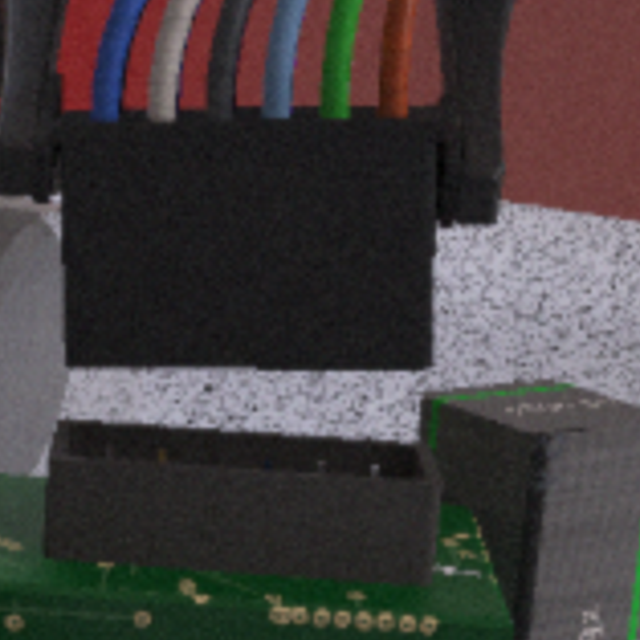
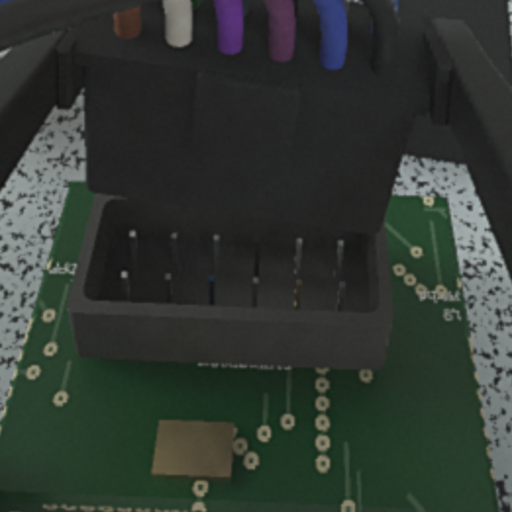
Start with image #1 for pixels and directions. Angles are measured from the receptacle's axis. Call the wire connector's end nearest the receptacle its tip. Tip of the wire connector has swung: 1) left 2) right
2

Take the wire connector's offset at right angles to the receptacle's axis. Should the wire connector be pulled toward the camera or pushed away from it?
pushed

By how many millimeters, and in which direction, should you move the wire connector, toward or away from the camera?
5.0 mm away from the camera
